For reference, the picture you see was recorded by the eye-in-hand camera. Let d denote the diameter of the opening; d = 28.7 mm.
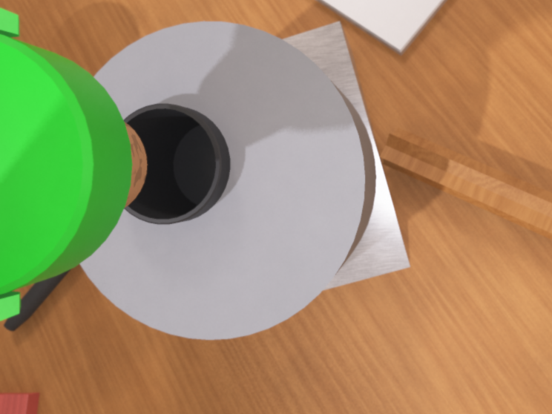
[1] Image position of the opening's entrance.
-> (162, 163)
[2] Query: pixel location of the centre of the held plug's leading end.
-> (95, 164)
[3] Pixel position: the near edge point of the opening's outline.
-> (215, 165)
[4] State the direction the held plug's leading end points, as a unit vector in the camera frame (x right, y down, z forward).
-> [0.04, -0.01, 1.00]
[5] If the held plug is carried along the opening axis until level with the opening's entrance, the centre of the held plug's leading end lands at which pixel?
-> (150, 165)
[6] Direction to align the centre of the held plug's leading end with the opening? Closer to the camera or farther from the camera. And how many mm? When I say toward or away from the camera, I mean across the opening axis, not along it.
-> 3 mm closer
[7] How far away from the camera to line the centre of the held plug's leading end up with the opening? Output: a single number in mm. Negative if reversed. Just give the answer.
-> -3
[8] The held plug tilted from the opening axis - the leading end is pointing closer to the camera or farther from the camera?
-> farther
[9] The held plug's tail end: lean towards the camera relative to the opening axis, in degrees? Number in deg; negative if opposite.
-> 3.6
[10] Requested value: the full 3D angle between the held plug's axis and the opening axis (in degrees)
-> 3.6
